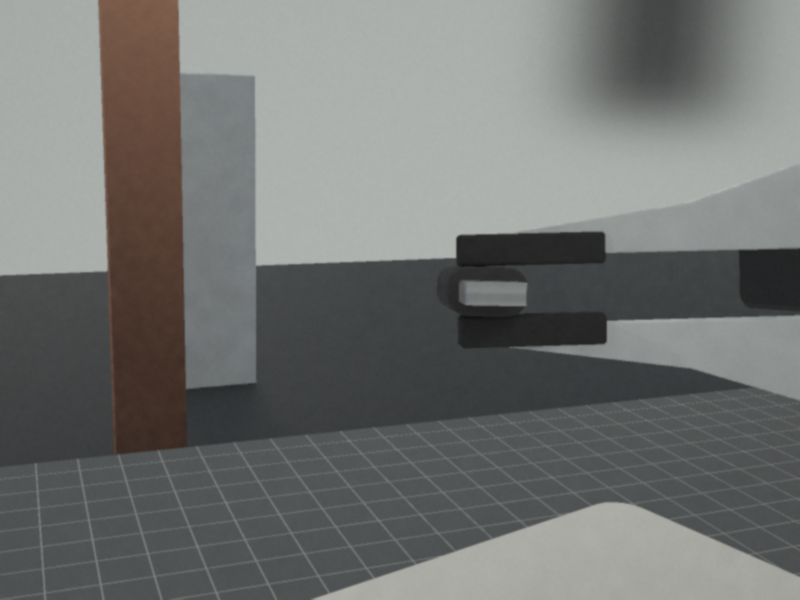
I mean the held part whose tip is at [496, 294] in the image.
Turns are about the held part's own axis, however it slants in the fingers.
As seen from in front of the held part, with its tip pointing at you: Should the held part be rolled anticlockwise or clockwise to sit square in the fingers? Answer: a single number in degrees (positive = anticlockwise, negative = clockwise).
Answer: 3
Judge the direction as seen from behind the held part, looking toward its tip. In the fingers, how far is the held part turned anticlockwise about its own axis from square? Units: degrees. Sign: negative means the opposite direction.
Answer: 3
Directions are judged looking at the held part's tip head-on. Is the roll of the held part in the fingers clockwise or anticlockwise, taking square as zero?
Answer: clockwise
